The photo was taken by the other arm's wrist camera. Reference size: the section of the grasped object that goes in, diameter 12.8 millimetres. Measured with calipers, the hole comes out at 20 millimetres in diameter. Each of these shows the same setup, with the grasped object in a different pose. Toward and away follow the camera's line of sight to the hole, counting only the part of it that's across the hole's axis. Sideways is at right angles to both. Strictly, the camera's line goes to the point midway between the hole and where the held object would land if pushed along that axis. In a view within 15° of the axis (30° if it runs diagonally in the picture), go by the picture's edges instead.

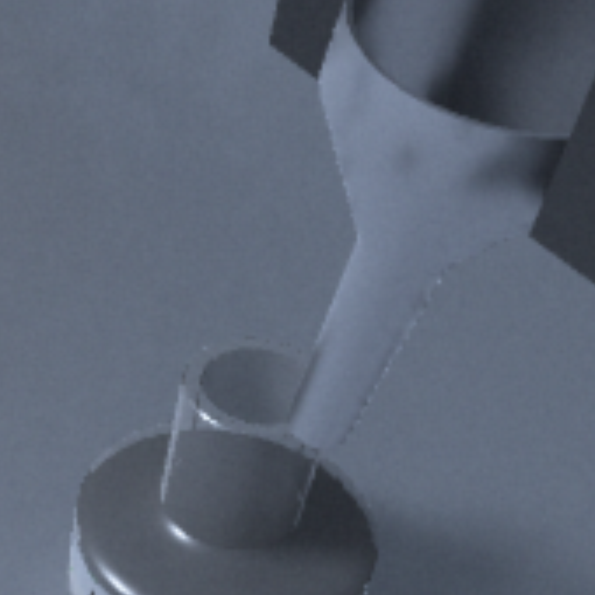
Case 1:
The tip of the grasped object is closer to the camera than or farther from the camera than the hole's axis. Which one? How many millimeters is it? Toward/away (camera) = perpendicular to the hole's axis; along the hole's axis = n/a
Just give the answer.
Closer, 10 mm

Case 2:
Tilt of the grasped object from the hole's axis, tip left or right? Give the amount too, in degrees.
Left, 6 degrees

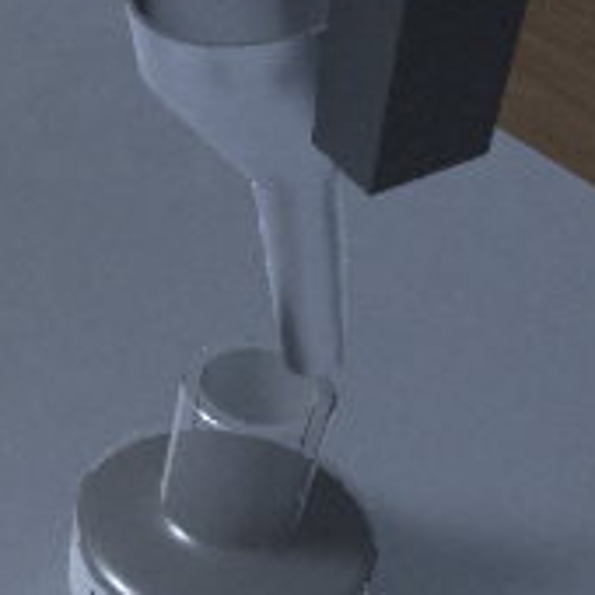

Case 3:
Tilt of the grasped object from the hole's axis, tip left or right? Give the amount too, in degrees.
Right, 15 degrees

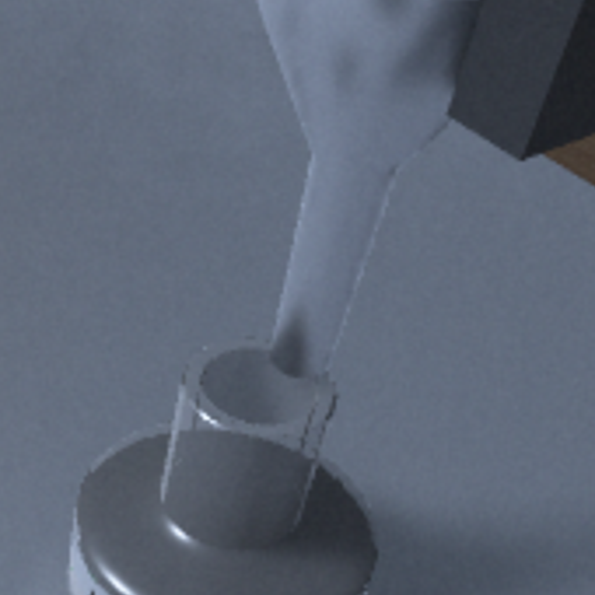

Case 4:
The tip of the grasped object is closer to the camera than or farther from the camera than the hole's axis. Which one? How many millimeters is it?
Farther, 6 mm

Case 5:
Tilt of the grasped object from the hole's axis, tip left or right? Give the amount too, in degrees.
0 degrees

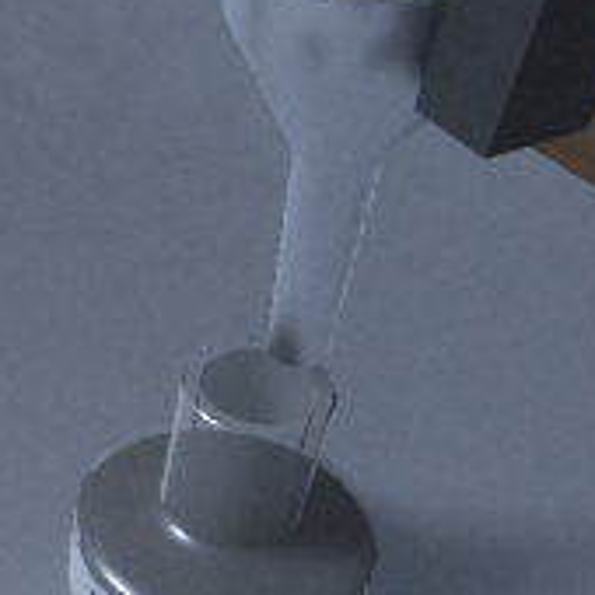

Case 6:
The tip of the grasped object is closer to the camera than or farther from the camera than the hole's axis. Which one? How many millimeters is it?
Farther, 3 mm

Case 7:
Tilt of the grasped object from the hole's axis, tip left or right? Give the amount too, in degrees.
Right, 3 degrees

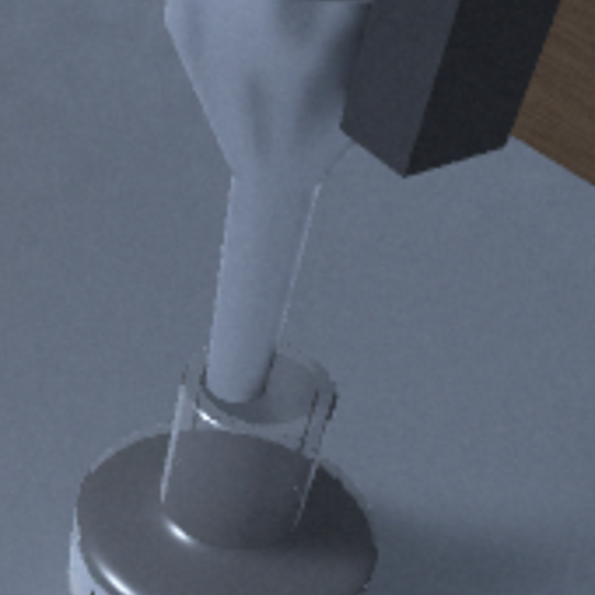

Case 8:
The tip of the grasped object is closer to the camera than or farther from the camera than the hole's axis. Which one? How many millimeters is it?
Closer, 4 mm

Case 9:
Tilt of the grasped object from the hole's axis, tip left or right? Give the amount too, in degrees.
Right, 2 degrees

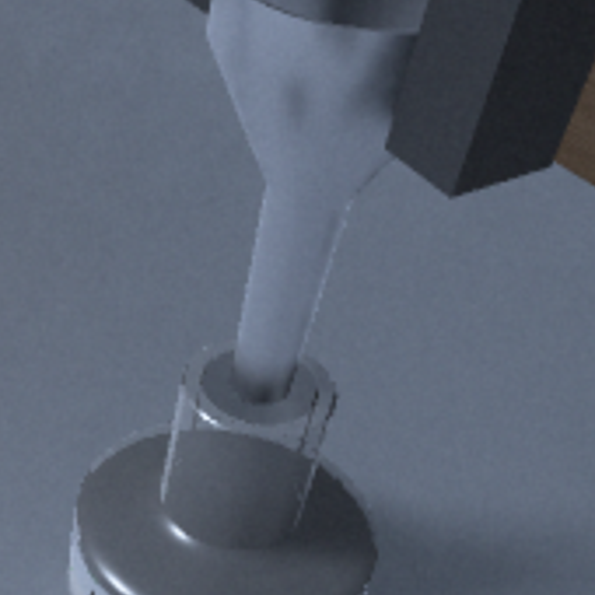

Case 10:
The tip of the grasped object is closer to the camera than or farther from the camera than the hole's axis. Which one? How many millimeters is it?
0 mm

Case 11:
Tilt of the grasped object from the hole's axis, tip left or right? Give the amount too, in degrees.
0 degrees

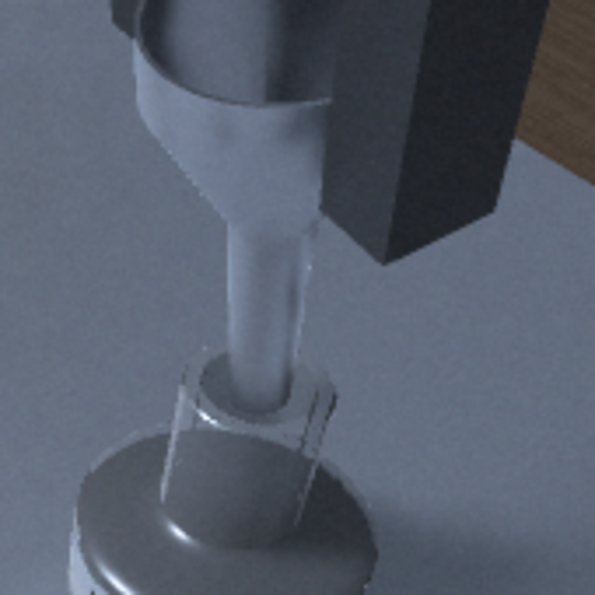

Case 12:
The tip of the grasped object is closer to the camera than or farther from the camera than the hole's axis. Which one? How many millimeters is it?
Closer, 3 mm

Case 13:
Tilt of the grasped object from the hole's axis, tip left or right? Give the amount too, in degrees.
Right, 6 degrees

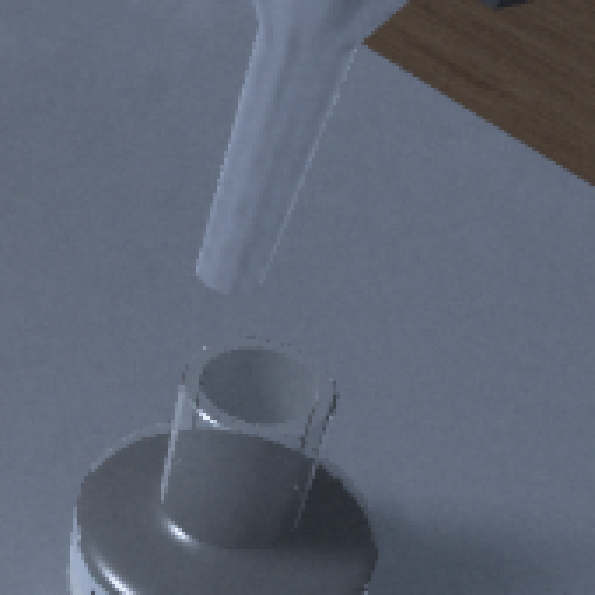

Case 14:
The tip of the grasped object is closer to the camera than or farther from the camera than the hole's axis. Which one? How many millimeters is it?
Closer, 8 mm

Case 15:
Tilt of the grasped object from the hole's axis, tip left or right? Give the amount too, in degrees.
Left, 5 degrees
